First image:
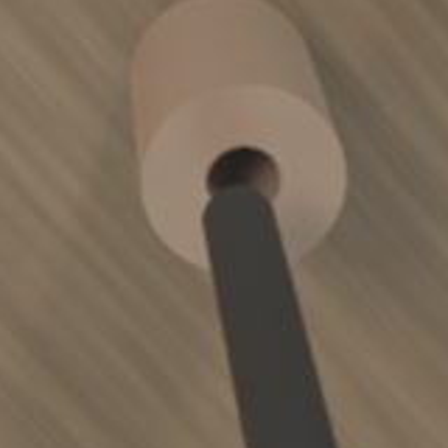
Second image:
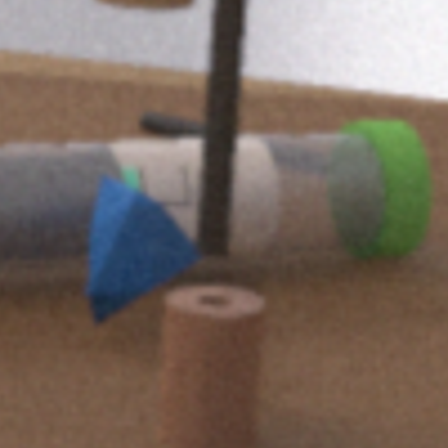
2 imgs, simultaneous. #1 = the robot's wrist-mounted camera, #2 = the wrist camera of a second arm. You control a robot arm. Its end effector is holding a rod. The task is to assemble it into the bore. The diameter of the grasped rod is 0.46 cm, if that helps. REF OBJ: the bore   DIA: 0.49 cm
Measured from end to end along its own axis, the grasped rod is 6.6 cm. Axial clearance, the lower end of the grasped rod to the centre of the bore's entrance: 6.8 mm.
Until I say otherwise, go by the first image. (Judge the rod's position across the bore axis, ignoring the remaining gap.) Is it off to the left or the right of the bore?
left
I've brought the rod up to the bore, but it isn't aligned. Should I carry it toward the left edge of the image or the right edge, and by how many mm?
The right edge, 0.8 mm
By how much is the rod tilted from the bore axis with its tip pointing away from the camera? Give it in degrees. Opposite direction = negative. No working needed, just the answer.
-1.4
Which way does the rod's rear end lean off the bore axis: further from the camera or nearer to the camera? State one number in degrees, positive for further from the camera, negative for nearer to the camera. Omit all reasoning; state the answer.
1.4
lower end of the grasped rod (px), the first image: [238, 219]
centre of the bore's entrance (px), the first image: [243, 181]
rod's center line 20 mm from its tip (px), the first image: [275, 378]
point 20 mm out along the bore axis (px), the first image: [273, 319]
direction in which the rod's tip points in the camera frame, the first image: [-0.02, -0.36, 0.93]
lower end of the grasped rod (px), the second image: [211, 253]
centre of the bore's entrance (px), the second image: [215, 300]
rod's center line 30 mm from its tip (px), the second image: [228, 30]
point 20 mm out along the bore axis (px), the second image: [222, 155]
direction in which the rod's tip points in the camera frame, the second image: [-0.12, 0.94, 0.33]
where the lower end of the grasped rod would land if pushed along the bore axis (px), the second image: [209, 301]
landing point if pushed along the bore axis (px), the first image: [229, 177]
